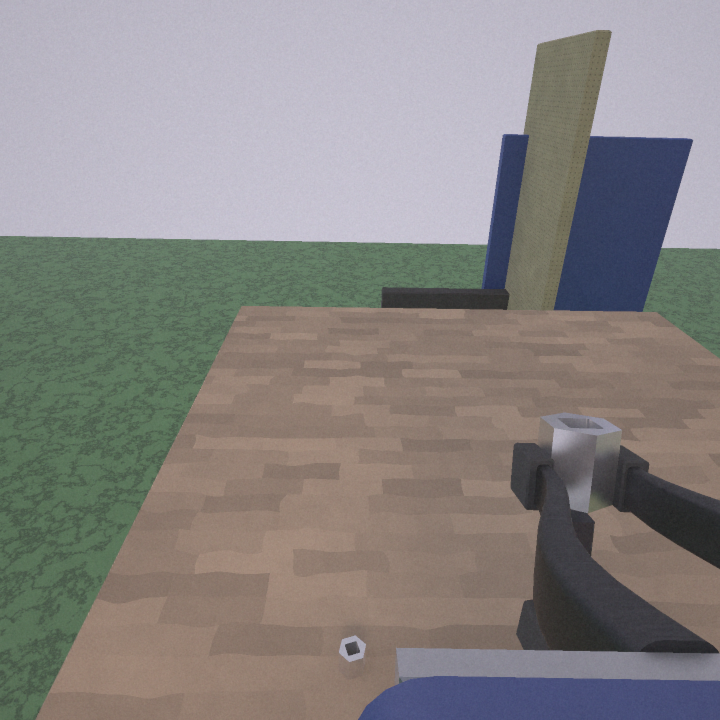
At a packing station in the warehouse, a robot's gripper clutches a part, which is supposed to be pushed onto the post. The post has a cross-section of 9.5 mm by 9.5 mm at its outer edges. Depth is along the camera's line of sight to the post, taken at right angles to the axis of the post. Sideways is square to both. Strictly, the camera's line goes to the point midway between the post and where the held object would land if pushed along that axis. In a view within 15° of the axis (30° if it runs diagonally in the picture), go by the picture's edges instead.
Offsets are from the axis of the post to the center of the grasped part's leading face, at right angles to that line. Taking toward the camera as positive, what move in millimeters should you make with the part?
6 mm

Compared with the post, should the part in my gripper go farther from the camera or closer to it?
It should go closer to the camera.

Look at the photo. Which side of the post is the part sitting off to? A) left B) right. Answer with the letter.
A
